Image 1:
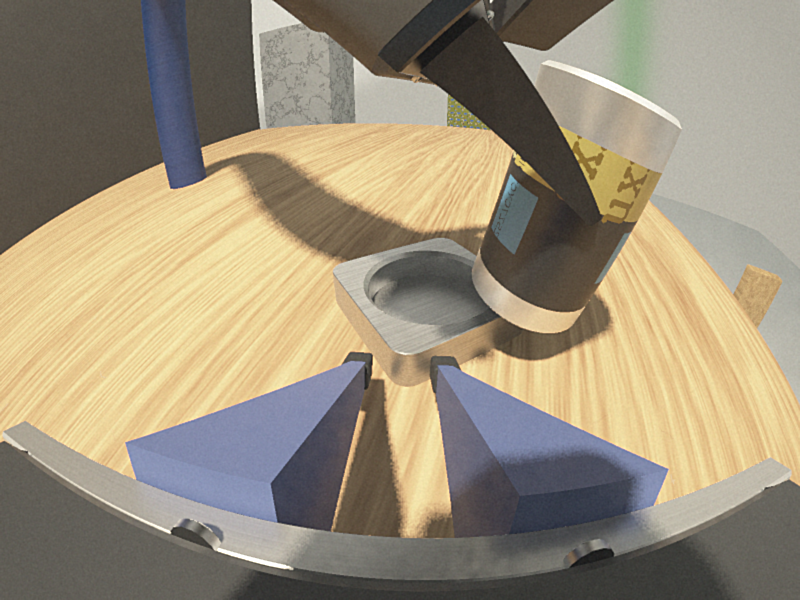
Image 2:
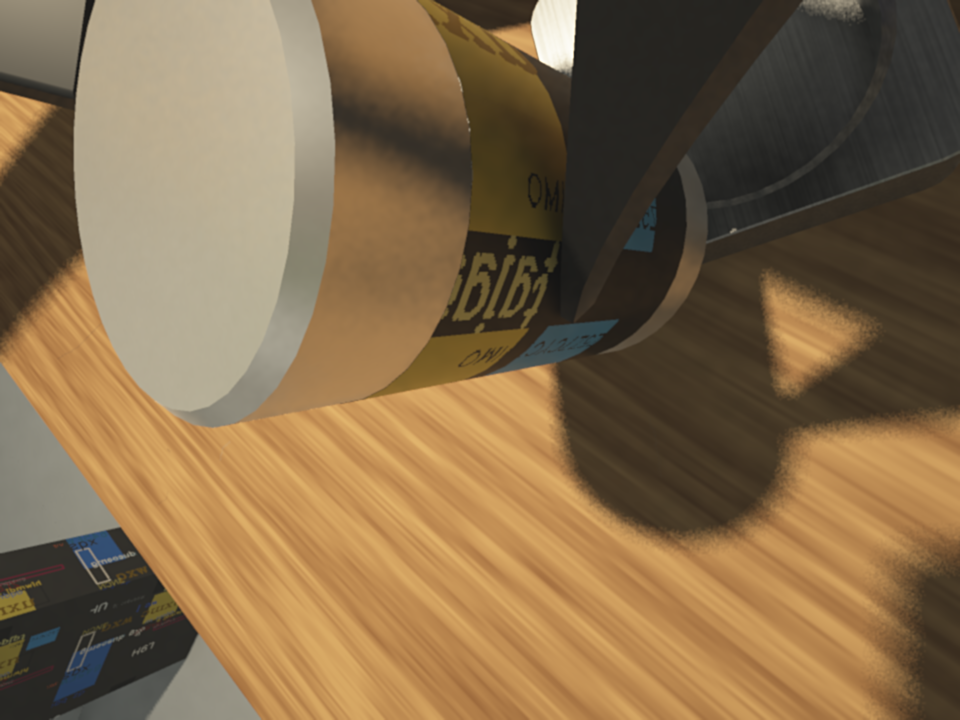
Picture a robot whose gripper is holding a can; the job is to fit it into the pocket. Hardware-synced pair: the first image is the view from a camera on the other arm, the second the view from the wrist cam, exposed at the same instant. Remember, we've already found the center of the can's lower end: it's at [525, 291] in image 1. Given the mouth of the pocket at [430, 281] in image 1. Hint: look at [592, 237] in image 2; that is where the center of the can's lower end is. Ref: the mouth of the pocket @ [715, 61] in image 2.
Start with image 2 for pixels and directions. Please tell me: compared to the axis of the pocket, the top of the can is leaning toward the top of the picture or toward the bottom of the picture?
down
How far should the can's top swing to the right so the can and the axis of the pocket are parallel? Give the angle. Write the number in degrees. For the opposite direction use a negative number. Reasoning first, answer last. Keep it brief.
Leading end at [592, 237]
50 mm back along its center line: [430, 215]
If it were straight, that would be at [477, 161]
The difference has a component of 51.9 px to the left
At about 6.07 px/mm, that's 51.9 / 6.07 = 8.6 mm
Its top leans asin(8.6 / 50) = 10° that way, so its leading end points to the right
=> 10
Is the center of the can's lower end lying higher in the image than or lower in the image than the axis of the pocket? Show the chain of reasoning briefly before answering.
Leading end at [592, 237], pocket at [715, 61]
Gap along the axis ≈ 4.9 mm
Pushed straight in, it lands at [599, 242]
Its miss has a component of 159.0 px toward the bottom of the picture
Scale that way ≈ 4.67 px/mm
Offset = 159.0 / 4.67 = 34.0 mm
=> lower
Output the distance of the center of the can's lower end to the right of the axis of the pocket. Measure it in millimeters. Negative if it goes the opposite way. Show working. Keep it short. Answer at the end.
Leading end at [592, 237], pocket at [715, 61]
Gap along the axis ≈ 4.9 mm
Pushed straight in, it lands at [599, 242]
Its miss has a component of 119.9 px to the left
Scale that way ≈ 4.9 px/mm
Offset = 119.9 / 4.9 = 24.5 mm
=> -24.5
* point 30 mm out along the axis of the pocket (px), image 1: [433, 219]
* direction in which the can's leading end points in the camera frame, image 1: [-0.16, 0.71, 0.68]
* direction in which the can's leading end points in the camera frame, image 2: [0.63, -0.10, 0.77]
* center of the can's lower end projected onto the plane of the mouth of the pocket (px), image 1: [522, 300]
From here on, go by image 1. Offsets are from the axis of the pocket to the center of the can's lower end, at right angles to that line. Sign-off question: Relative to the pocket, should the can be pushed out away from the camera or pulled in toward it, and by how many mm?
Out away from the camera, 3.7 mm
